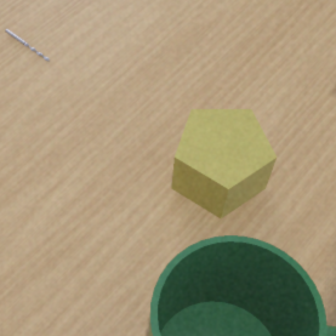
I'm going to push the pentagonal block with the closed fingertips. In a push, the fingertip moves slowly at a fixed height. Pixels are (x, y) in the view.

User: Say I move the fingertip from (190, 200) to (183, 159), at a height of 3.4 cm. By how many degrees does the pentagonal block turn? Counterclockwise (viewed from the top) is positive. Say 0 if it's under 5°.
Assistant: -25
